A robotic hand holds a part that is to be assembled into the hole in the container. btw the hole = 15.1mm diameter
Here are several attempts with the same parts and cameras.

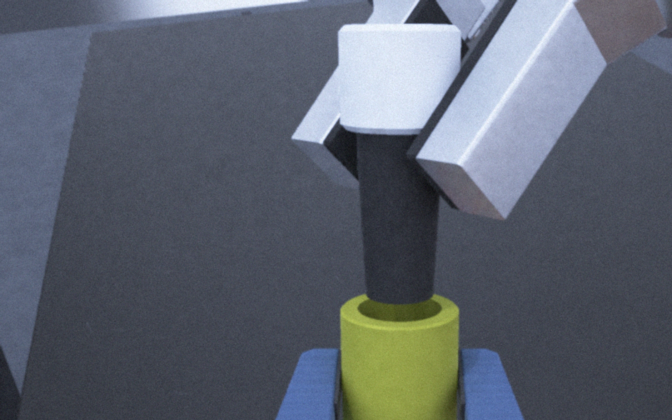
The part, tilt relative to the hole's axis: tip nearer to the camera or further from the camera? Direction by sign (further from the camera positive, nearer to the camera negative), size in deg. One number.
0.0

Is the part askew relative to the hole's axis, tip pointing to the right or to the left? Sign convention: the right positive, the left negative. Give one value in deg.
0.0
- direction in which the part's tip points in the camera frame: [0.00, 0.97, 0.25]

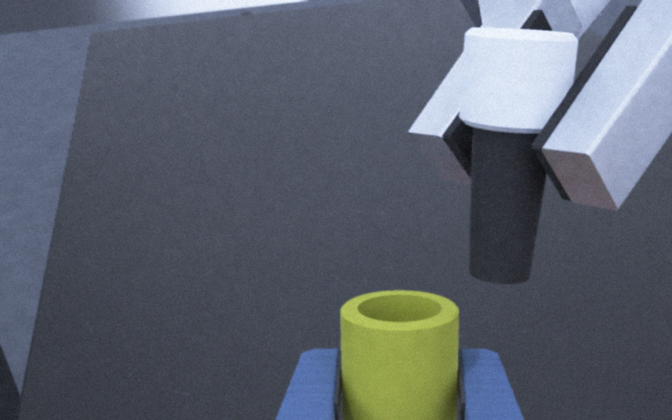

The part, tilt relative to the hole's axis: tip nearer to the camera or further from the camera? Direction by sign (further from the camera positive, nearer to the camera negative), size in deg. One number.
3.3

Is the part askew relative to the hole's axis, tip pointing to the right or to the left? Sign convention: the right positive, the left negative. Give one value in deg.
-3.0
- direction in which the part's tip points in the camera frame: [-0.05, 0.95, 0.31]
